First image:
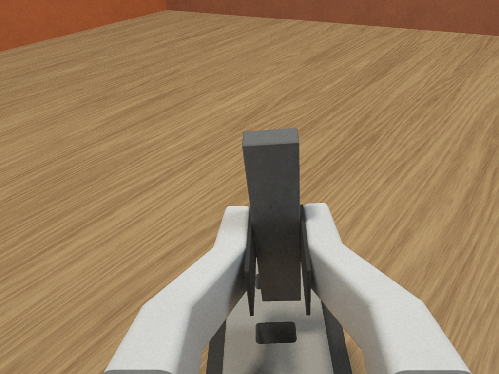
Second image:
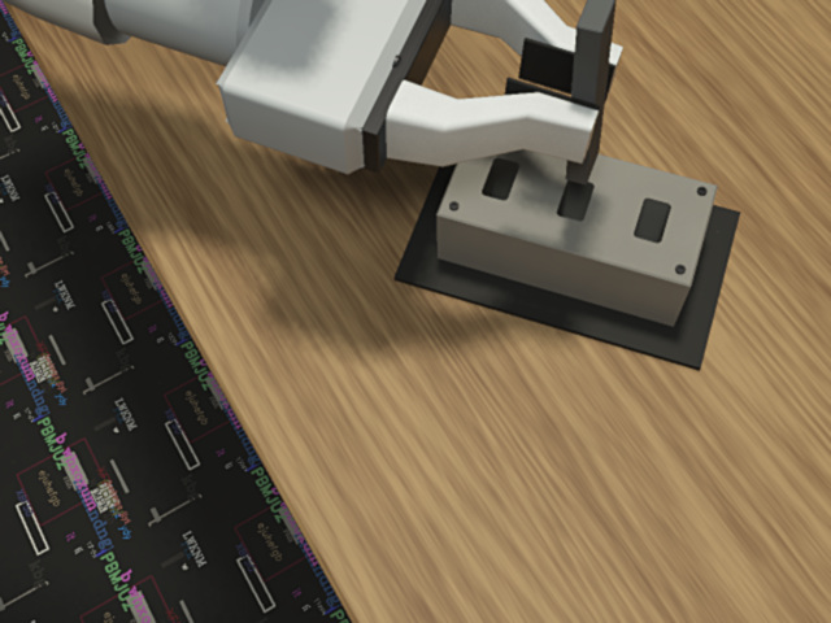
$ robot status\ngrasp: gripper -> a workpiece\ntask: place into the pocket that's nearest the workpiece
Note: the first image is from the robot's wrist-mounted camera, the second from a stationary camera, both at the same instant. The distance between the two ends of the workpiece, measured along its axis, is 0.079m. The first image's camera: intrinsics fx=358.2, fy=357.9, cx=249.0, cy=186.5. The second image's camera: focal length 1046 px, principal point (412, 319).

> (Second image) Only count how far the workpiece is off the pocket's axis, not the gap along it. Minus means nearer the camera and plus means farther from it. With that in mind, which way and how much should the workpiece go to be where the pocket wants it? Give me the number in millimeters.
+3.5 mm
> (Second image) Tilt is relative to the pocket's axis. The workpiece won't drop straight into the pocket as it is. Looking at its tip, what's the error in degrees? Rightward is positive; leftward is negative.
+3°
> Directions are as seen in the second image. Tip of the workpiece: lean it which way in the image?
Left
